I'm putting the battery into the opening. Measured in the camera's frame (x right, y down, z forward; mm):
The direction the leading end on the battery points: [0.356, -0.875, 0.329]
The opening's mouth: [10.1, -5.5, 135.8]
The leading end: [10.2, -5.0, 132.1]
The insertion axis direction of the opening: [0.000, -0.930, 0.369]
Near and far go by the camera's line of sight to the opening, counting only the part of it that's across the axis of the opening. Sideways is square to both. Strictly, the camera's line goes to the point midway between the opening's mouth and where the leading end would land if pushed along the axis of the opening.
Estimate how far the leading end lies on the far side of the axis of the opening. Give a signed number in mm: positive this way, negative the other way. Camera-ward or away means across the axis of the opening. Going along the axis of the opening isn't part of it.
-3.2
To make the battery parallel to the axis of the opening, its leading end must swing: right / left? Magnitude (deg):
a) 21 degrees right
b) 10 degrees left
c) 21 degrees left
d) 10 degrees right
c
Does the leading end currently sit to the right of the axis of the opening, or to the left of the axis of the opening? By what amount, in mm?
right, 0.4 mm
